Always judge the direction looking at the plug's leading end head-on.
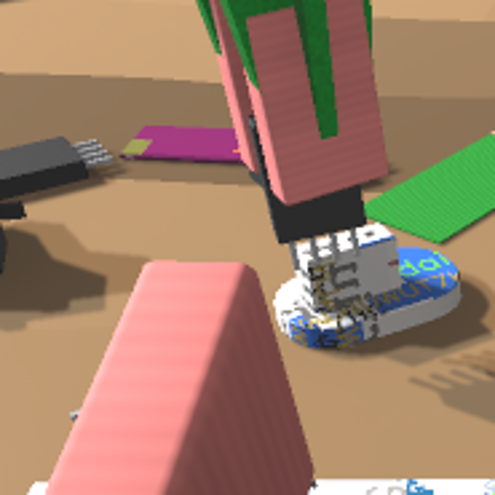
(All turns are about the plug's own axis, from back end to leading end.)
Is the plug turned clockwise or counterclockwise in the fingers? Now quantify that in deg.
counterclockwise, 11°
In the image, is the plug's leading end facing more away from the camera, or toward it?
away
